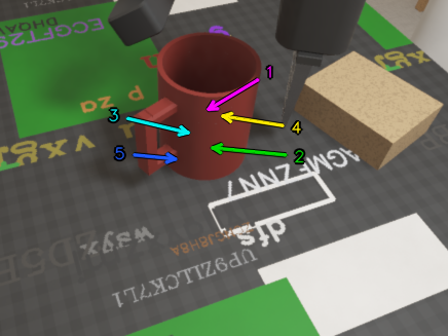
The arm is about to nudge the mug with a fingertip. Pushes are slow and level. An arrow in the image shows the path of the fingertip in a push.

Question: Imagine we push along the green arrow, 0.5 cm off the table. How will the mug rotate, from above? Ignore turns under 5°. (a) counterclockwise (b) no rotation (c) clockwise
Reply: b
